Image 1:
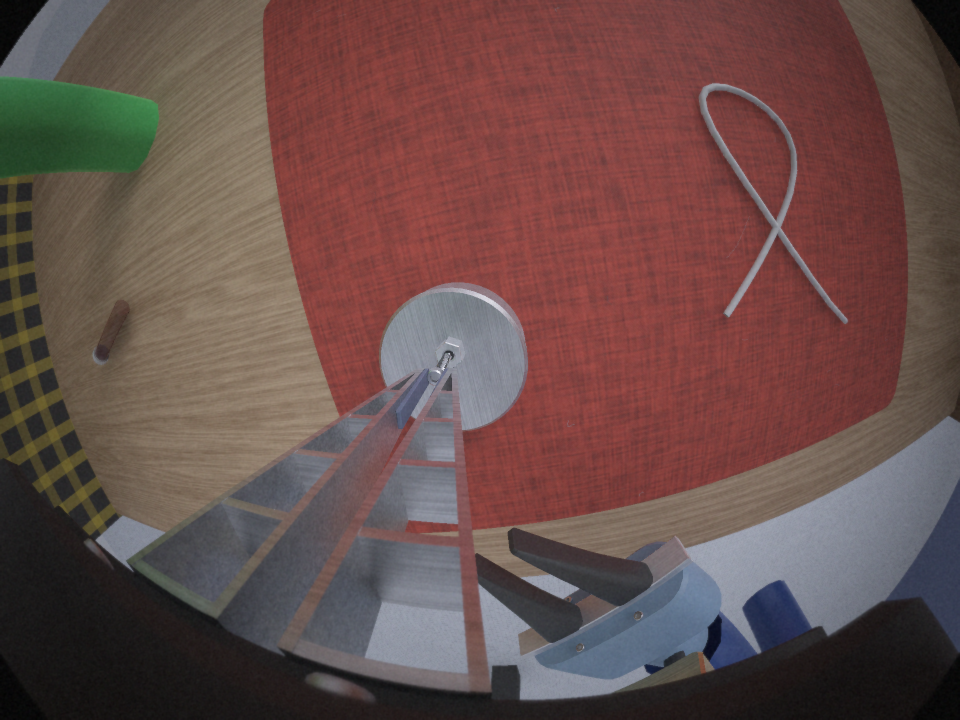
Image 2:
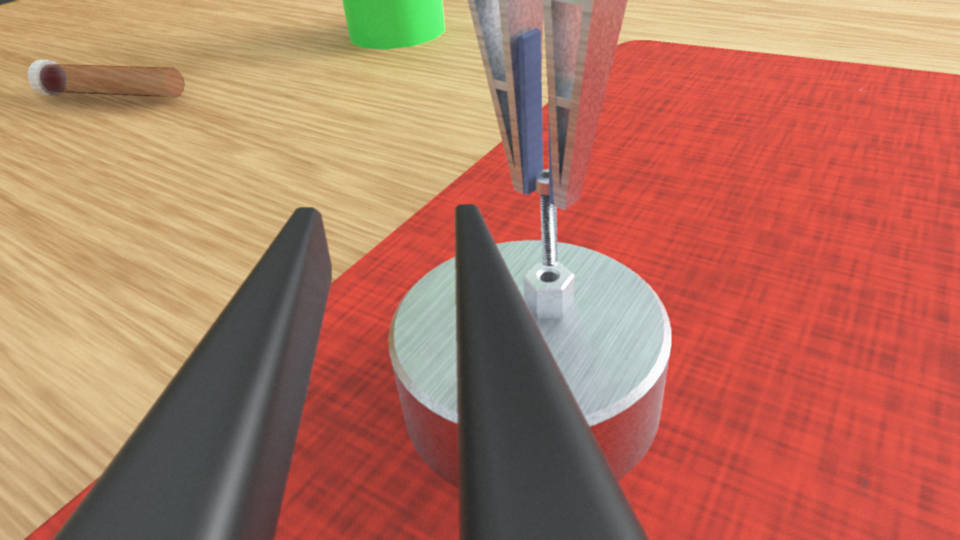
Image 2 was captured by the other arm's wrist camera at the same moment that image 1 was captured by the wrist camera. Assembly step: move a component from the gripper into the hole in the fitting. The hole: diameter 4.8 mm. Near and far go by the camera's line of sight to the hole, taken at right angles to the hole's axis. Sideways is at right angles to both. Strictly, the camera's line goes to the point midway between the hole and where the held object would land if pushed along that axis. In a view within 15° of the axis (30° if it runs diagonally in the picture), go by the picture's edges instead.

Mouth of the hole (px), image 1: [448, 355]
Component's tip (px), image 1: [447, 356]
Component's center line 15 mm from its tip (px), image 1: [440, 368]
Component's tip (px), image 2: [549, 262]
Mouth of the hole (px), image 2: [548, 275]
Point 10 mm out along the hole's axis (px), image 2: [548, 244]
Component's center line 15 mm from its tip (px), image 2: [548, 214]
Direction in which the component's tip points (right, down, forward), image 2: [0.08, 0.79, 0.61]
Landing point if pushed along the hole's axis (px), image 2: [550, 273]
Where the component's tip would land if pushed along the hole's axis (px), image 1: [448, 354]
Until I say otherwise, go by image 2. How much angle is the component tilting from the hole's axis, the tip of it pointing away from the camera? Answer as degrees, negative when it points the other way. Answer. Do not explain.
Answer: 0
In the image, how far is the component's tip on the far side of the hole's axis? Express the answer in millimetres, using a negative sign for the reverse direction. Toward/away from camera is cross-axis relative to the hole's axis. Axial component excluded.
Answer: 0.5
